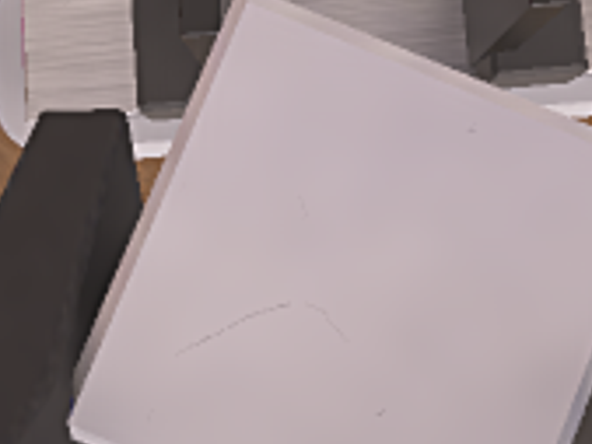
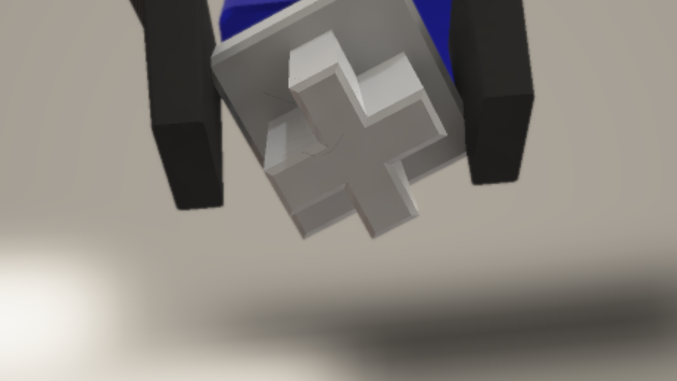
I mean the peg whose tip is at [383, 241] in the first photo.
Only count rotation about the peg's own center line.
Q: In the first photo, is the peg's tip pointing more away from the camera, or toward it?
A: away
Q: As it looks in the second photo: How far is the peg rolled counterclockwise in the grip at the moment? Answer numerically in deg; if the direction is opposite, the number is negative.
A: +23
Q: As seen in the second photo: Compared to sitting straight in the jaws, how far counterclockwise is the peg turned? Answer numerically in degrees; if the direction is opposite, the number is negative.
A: +23
